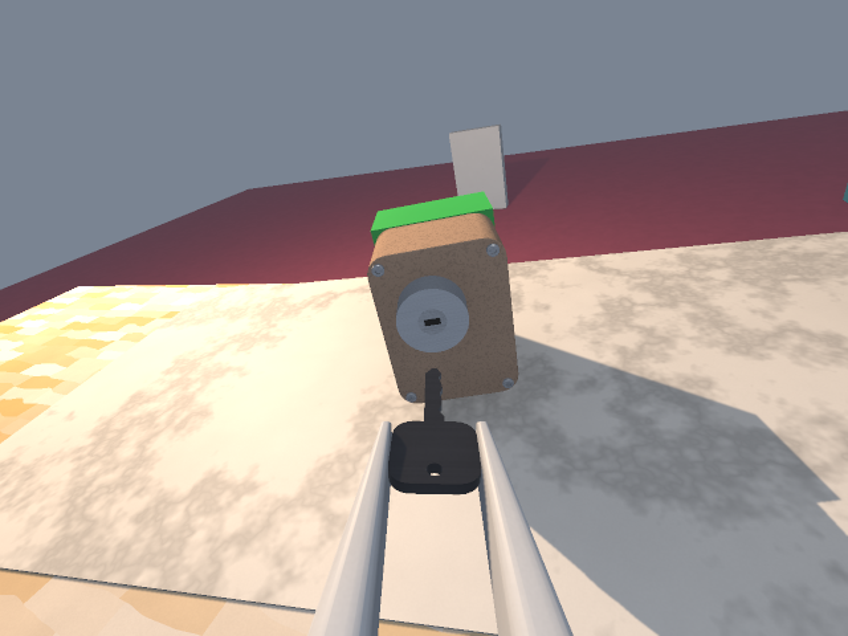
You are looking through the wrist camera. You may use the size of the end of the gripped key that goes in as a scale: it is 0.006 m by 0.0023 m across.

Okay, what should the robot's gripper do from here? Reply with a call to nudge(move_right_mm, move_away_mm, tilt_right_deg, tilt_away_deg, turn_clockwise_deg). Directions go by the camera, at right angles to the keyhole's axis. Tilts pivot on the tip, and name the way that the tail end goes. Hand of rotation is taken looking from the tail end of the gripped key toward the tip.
nudge(-0.1, -1.0, 1, 5, -11)
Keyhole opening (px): (432, 322)
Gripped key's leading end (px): (434, 371)
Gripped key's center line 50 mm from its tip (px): (434, 482)
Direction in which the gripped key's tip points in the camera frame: [0.02, -0.41, 0.91]
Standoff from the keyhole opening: 33 mm
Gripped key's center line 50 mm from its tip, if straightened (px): (438, 495)
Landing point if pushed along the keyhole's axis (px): (432, 324)
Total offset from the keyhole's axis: 1 mm
